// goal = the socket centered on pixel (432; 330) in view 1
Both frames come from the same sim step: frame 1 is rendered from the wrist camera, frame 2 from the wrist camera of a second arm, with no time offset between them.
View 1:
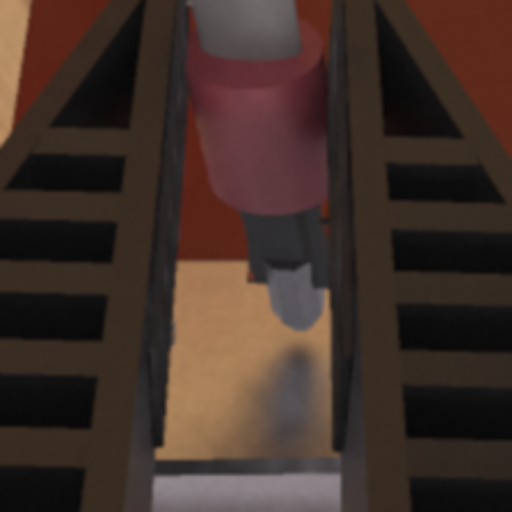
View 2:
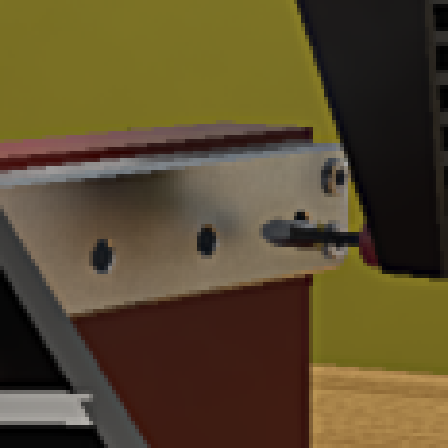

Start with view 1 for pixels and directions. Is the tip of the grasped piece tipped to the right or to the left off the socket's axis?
right
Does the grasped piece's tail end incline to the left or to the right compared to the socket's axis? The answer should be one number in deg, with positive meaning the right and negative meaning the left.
-7
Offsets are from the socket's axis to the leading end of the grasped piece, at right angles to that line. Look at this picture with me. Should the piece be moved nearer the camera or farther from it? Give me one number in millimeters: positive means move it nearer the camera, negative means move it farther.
-1.6 mm
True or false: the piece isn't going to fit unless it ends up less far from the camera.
False
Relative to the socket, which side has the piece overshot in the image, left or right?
Left
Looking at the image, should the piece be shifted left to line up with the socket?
No
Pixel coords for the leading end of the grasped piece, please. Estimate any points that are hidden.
(302, 321)
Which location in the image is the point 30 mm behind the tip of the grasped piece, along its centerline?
(251, 49)
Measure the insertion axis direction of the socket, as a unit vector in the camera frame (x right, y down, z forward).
[0.01, 0.76, 0.65]
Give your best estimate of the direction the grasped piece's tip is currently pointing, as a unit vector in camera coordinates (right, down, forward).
[0.13, 0.75, 0.65]
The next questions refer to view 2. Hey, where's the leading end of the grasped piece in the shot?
(263, 231)
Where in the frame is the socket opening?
(207, 240)
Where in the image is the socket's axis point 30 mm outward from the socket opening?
(389, 262)
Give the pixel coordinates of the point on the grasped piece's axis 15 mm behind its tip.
(357, 239)
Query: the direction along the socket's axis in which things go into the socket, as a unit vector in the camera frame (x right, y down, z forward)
[-0.68, -0.06, 0.73]
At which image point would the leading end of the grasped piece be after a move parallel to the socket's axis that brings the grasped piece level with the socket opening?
(251, 230)
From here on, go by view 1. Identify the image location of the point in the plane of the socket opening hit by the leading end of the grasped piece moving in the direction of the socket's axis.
(301, 338)
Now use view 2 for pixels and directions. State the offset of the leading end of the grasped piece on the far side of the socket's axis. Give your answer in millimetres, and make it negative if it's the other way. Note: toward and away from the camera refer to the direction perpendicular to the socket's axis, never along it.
10.0
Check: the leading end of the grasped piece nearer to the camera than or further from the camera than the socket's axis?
further
